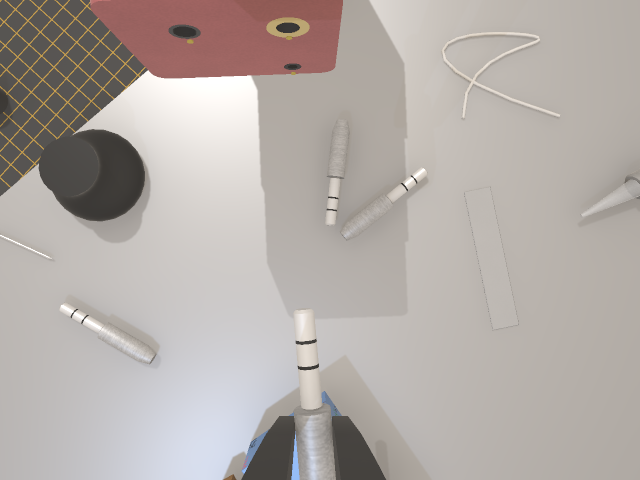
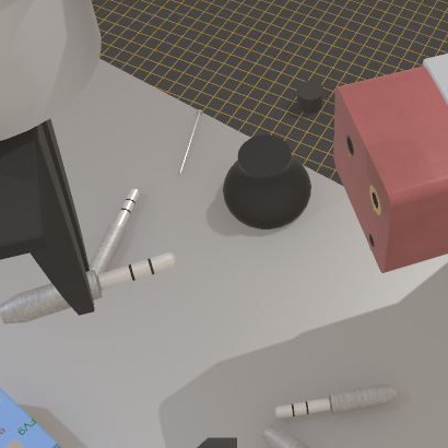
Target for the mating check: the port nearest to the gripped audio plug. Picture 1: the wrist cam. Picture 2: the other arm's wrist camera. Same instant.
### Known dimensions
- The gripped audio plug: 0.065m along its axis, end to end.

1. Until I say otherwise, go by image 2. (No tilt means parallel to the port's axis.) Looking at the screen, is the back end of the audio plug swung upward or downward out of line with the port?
downward
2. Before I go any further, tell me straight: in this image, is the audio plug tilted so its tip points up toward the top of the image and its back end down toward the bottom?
Yes
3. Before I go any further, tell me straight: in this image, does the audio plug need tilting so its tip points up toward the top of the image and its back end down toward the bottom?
No
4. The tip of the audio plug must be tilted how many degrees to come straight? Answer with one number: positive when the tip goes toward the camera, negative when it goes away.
+2°
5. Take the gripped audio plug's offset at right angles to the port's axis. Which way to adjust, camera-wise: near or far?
Far.
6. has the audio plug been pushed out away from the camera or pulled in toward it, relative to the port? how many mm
pulled in toward the camera, 0.8 mm
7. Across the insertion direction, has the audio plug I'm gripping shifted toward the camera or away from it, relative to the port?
It has shifted toward the camera.
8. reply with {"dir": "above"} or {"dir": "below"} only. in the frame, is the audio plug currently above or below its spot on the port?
{"dir": "below"}
